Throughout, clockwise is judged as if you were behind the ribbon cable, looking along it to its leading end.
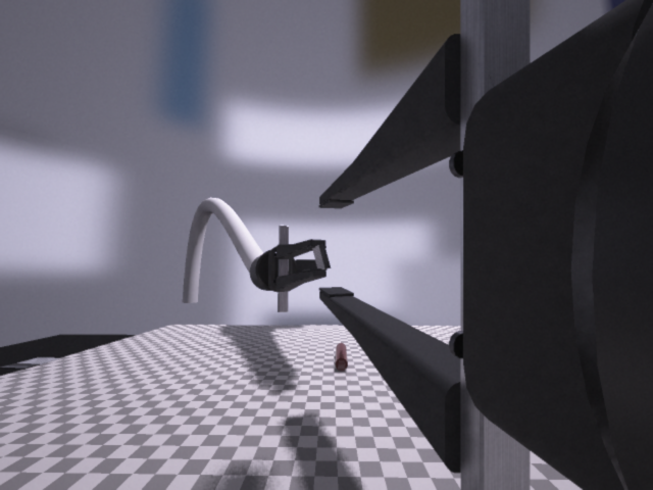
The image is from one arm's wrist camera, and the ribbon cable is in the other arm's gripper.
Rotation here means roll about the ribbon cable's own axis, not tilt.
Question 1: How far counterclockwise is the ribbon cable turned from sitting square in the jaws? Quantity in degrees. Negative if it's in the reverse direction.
-15.7
